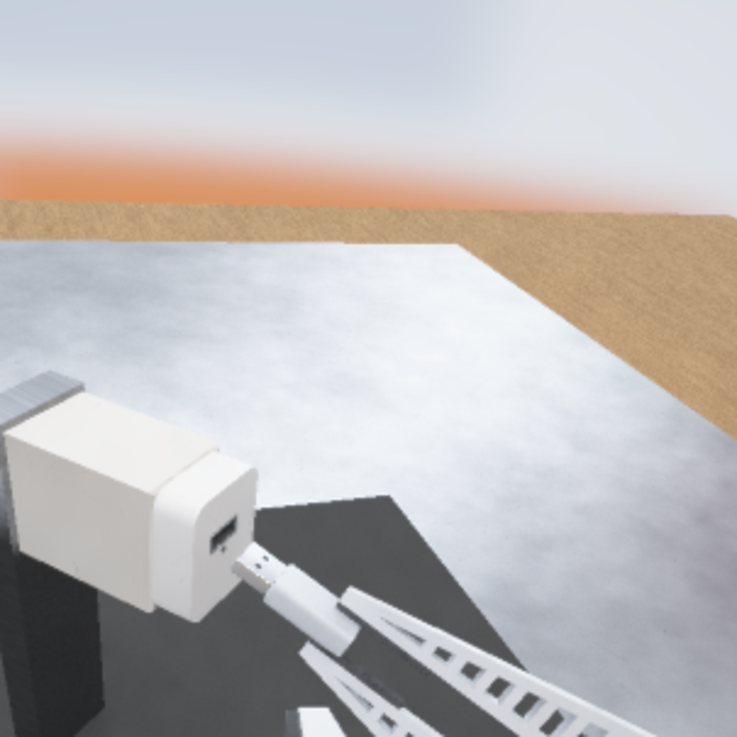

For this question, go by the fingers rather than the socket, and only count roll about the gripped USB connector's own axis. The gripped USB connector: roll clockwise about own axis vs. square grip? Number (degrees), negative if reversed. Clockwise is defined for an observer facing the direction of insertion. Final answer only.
-19
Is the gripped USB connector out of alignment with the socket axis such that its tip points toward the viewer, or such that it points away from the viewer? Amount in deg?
16° toward
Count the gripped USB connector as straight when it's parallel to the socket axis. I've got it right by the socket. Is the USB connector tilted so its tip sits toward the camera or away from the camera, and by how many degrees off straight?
Tip toward the camera, 16°
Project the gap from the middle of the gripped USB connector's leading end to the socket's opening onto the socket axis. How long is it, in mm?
8.1 mm
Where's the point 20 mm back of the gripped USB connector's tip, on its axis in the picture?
(300, 599)
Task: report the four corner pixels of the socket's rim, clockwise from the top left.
(212, 537), (236, 516), (235, 530), (211, 551)
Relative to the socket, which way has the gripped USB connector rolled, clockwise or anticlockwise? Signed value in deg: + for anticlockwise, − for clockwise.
-11
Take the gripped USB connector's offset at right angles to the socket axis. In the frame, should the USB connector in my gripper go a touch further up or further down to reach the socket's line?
up
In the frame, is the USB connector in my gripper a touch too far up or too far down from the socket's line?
down
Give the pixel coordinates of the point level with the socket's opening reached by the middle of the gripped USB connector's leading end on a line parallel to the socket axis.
(216, 544)
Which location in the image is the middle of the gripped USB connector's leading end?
(241, 555)
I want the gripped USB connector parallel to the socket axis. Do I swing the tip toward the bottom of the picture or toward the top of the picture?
Down
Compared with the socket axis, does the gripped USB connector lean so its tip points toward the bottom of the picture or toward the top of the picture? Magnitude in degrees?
14° up
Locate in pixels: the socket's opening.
(224, 533)
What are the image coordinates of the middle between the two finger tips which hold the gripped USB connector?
(324, 620)
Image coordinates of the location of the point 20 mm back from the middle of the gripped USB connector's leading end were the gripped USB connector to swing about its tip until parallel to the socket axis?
(306, 583)
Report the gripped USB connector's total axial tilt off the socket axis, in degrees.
21
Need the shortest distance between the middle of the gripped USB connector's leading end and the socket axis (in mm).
4.1
